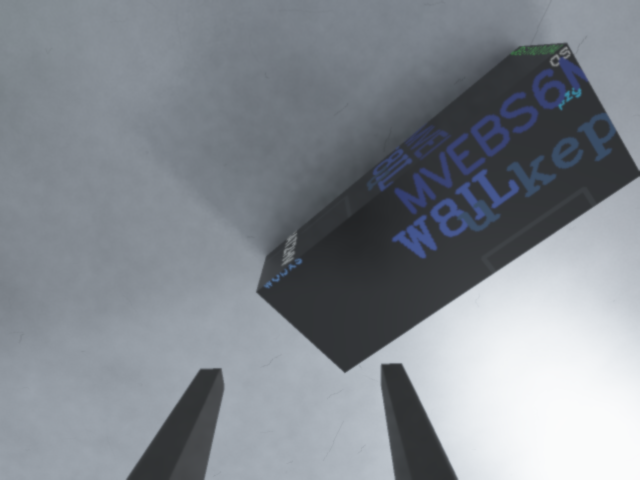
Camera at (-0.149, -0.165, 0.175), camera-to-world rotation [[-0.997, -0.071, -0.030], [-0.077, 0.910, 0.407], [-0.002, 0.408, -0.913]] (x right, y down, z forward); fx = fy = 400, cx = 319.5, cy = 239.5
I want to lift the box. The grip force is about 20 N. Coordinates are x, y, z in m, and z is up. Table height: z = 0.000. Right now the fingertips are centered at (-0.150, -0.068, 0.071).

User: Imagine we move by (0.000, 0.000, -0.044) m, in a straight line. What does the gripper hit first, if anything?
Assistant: The box
